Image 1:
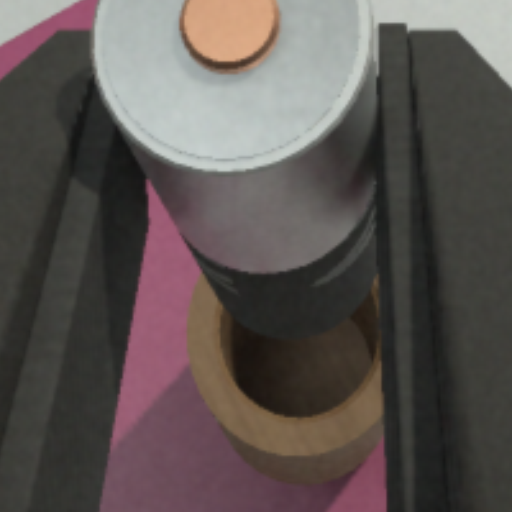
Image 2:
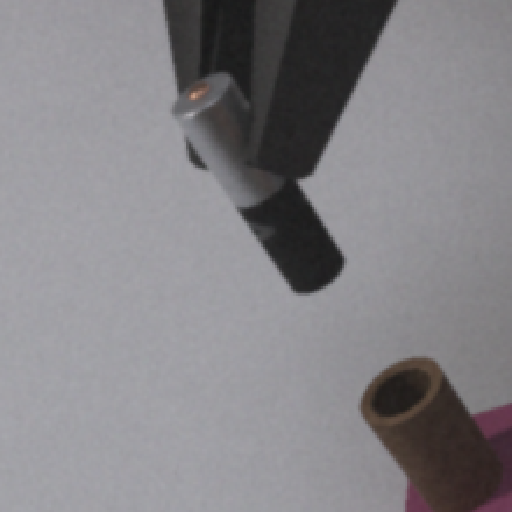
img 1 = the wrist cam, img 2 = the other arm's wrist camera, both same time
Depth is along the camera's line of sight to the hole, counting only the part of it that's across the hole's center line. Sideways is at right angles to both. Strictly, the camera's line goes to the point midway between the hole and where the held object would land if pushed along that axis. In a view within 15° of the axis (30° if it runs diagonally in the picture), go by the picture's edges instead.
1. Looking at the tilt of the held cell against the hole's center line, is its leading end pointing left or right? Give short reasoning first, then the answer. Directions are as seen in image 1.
Leading end at [292, 240]
50 mm back along its center line: [231, 26]
If it were straight, that would be at [269, 22]
The difference has a component of 37.4 px left
At about 19.95 px/mm, that's 37.4 / 19.95 = 1.9 mm
Its tail end leans asin(1.9 / 50) = 2° that way, so its leading end points right
Answer: Right

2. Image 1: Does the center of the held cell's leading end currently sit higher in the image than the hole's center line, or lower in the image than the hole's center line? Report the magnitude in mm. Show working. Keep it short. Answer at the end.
Leading end at [292, 240], hole at [299, 326]
Gap along the axis ≈ 40.3 mm
Pushed straight in, it lands at [301, 326]
Its miss has a component of 0.6 px toward the bottom of the picture
Scale that way ≈ 10.68 px/mm
Offset = 0.6 / 10.68 = 0.1 mm
Answer: 0.1 mm lower
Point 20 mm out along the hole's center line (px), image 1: [294, 289]
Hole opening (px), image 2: [400, 390]
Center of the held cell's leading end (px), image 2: [318, 273]
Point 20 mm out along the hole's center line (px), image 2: [361, 335]
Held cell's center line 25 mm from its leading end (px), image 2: [263, 189]
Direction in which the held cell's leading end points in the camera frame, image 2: [0.44, 0.65, 0.62]
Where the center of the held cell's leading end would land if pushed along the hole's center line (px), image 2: [399, 390]
